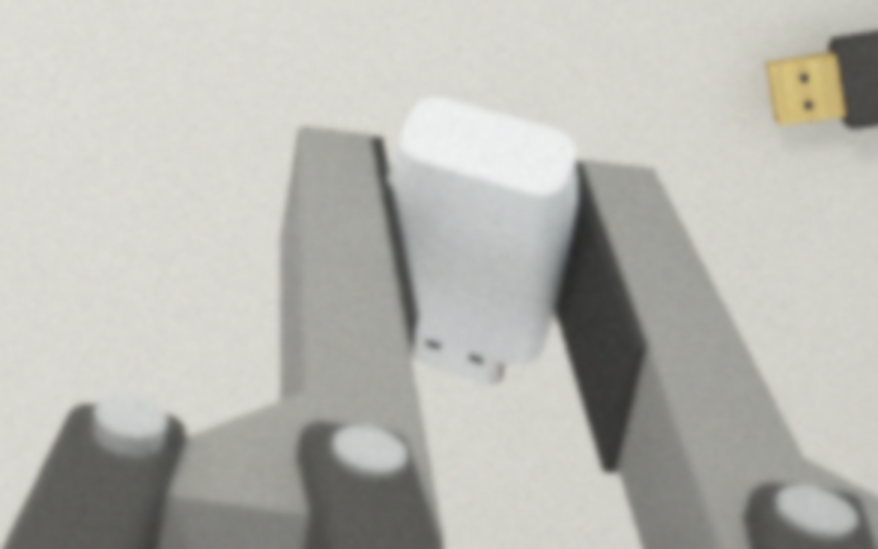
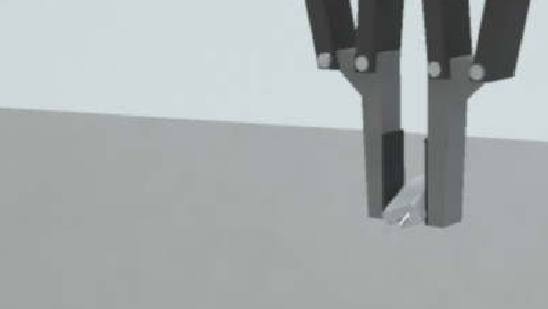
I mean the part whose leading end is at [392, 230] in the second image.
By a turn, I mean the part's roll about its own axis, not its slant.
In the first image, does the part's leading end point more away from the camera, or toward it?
away
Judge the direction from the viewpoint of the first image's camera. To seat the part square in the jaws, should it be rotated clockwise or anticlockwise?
anticlockwise
